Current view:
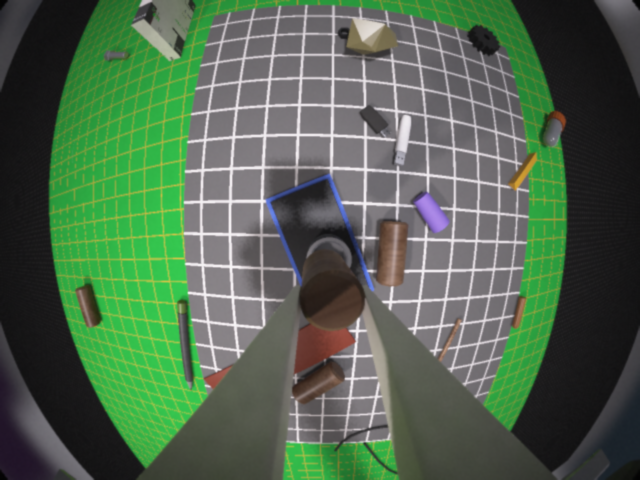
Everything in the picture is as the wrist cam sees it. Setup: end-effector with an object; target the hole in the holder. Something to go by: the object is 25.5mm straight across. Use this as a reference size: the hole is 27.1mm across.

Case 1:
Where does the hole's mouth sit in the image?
(329, 259)

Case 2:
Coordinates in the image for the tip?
(324, 269)

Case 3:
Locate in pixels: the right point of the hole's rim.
(346, 259)

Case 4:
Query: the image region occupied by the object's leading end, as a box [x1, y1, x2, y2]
[306, 252, 342, 286]

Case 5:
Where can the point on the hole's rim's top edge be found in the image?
(329, 242)

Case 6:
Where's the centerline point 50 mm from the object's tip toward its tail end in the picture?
(332, 298)

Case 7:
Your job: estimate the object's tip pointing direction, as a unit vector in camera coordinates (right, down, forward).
[-0.05, -0.11, 0.99]

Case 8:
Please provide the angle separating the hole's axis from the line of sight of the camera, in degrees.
11 degrees

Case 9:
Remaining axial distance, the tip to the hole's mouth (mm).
Hard to tell when looking along the axis: probably 27 to 46 mm. A side view would settle it.

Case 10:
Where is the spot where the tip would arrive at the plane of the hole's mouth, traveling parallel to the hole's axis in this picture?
(323, 257)

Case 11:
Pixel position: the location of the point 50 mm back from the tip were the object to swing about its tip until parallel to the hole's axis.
(326, 298)

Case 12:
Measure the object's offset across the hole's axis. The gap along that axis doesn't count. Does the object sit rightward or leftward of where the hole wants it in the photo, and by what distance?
Leftward, 4 mm

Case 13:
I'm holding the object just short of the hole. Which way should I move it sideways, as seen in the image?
Right.

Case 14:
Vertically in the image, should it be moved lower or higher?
Lower

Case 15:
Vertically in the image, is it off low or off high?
High

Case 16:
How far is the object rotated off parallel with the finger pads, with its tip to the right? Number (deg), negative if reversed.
-3

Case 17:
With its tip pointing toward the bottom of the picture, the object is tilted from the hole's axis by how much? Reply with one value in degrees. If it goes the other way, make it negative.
0
